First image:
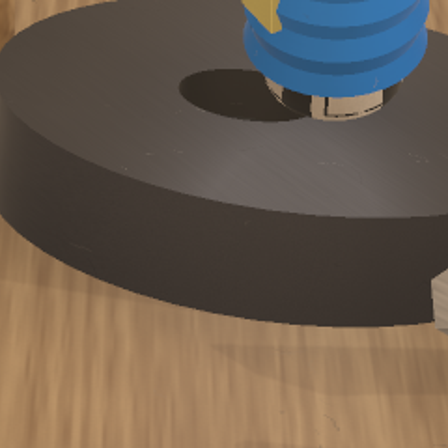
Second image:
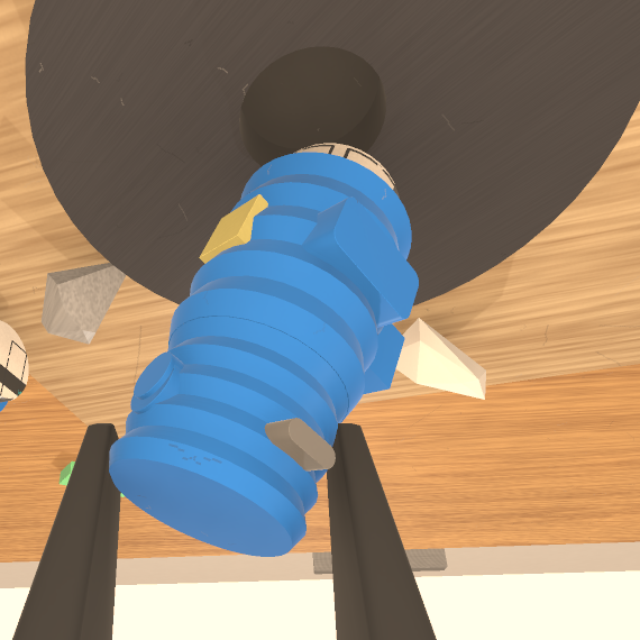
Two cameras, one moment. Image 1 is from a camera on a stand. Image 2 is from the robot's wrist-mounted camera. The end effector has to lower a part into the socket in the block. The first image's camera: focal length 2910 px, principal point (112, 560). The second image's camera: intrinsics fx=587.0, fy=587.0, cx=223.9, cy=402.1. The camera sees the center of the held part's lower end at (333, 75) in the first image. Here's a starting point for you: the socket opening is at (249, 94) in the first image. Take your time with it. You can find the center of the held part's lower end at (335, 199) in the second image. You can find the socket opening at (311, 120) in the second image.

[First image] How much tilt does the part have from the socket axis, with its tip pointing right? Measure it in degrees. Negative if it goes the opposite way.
5
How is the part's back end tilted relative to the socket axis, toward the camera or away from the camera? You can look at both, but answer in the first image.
toward
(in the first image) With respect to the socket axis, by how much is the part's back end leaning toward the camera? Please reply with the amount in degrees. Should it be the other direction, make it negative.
21
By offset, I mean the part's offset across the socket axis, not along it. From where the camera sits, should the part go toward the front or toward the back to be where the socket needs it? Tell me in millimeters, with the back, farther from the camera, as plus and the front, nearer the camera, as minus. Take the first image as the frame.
-4 mm
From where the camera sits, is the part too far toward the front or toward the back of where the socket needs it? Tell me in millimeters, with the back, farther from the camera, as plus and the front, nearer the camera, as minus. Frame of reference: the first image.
+4 mm
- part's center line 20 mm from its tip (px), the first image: (336, 4)
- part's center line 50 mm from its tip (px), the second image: (263, 362)
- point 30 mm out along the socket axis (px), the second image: (323, 219)
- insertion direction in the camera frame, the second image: [0.00, -0.87, 0.49]
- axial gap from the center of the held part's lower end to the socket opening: 6 mm
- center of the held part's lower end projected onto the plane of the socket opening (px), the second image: (333, 183)
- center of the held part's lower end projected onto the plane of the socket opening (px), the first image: (330, 99)
